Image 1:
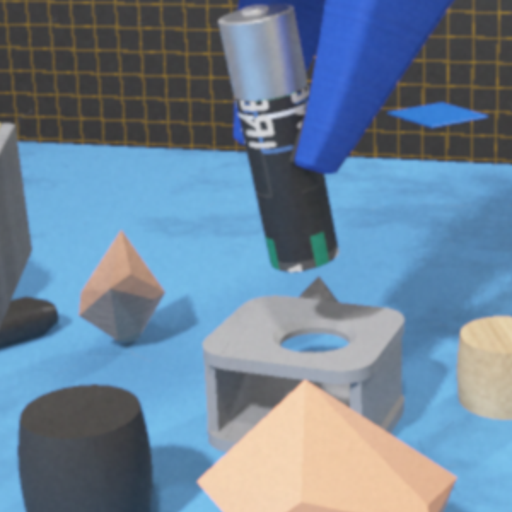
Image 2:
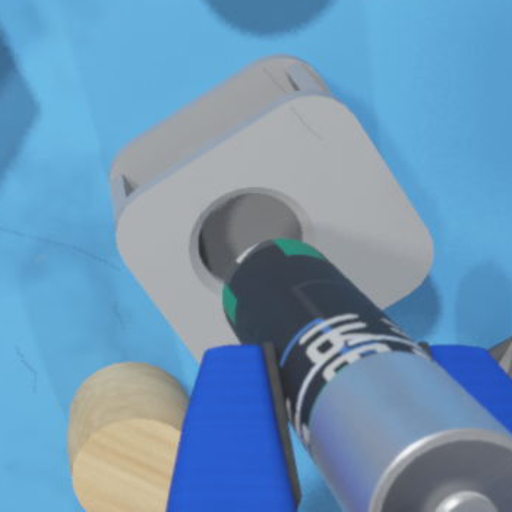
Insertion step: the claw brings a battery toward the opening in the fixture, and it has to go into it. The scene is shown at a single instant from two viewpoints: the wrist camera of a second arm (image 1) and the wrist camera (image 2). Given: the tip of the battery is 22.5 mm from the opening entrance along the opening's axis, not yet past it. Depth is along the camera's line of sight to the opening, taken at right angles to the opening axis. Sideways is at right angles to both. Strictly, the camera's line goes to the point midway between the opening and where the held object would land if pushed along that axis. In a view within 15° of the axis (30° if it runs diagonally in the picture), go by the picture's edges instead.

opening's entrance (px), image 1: (314, 335)
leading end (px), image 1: (305, 258)
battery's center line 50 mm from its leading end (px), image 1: (267, 73)
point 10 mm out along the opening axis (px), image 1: (313, 300)
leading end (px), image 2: (279, 294)
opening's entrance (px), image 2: (252, 246)
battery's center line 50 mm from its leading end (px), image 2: (402, 446)
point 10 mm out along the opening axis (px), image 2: (263, 272)
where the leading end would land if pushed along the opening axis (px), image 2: (253, 234)
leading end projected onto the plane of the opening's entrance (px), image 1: (307, 337)

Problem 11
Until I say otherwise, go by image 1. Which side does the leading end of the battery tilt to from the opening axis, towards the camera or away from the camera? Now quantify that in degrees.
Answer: away, 2.3 degrees

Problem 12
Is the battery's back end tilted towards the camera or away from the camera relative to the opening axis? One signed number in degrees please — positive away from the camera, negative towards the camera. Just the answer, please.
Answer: -2.3

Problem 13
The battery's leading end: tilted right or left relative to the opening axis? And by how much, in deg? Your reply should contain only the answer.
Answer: right, 9.1 degrees

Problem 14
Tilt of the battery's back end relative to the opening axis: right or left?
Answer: left

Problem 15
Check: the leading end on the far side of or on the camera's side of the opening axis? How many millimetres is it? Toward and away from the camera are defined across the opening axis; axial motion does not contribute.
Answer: camera's side, 1.3 mm

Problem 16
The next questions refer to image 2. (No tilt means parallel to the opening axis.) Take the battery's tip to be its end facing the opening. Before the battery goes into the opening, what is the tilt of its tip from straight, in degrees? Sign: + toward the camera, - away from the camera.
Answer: -6.8°

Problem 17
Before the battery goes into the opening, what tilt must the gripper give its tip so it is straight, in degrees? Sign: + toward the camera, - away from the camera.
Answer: +6.8°
